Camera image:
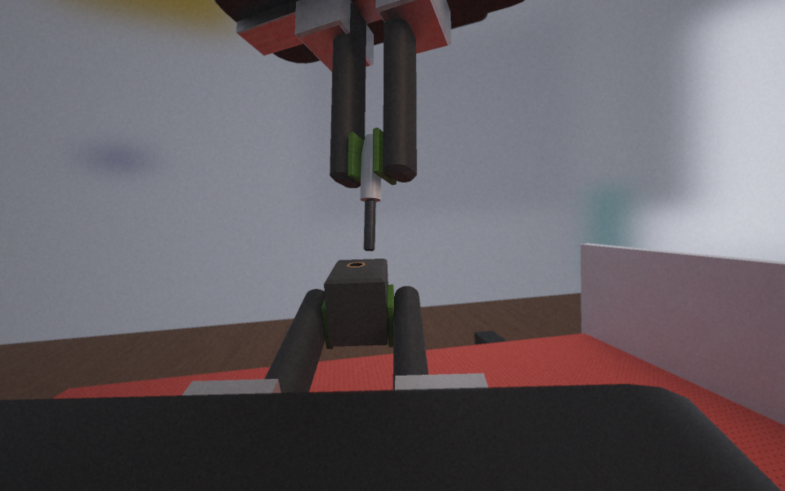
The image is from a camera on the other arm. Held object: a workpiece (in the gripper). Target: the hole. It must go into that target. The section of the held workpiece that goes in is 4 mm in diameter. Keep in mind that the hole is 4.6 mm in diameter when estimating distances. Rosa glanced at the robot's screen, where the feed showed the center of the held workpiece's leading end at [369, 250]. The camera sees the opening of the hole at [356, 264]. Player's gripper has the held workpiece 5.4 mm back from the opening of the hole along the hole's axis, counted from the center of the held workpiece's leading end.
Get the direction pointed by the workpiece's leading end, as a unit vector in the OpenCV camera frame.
[-0.02, 0.99, -0.10]
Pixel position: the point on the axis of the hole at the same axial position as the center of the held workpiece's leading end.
[355, 250]
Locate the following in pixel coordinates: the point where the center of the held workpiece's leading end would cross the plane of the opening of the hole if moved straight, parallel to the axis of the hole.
[370, 265]
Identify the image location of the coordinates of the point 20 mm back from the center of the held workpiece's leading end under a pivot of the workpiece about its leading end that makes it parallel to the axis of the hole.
[365, 193]
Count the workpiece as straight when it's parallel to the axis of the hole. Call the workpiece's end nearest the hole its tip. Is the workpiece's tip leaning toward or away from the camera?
It's leaning toward the camera.
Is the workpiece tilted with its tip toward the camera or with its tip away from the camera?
It's tilted 19.2° with its tip toward the camera.
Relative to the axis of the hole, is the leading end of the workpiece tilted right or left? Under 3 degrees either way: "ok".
left
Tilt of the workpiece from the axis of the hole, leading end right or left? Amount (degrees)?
5.1 degrees left
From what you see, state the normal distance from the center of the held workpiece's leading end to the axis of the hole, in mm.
5.5
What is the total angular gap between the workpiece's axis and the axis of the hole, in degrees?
19.8
